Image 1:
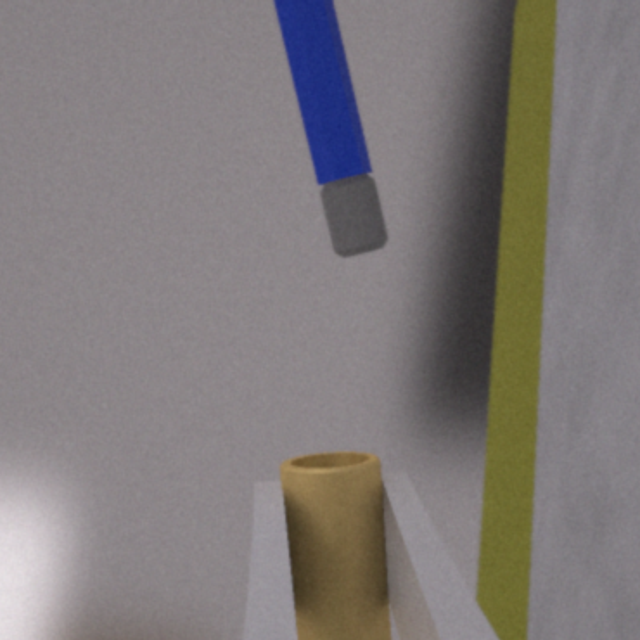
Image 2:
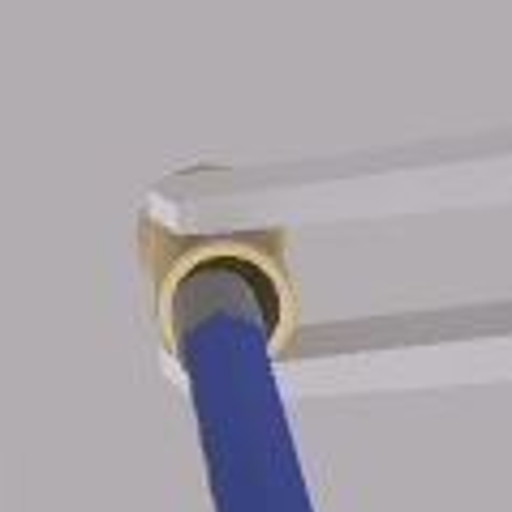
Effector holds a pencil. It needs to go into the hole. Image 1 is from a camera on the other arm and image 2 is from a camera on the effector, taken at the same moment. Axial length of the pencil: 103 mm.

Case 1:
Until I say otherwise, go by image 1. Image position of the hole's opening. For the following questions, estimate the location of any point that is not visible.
[329, 460]
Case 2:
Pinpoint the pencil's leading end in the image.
[362, 252]
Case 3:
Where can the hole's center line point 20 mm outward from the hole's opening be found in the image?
[320, 317]
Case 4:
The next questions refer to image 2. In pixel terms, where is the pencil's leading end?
[212, 307]
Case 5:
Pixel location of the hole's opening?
[225, 309]
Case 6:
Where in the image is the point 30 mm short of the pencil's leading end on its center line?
[248, 452]
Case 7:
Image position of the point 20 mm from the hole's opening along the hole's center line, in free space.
[235, 355]
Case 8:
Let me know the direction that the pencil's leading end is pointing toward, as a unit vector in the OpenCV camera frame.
[-0.12, -0.47, 0.87]
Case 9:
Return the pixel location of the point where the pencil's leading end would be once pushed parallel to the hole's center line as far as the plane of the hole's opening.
[201, 246]
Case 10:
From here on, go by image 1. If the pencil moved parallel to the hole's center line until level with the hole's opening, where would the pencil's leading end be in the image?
[375, 454]
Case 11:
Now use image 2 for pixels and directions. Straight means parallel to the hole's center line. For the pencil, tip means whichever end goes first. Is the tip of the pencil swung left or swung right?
It's swung left.
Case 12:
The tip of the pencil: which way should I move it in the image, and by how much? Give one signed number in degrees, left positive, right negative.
-2.9°
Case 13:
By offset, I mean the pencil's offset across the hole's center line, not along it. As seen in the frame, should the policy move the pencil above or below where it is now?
Below
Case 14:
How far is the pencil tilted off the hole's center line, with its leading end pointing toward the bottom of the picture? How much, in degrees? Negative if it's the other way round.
-10.0
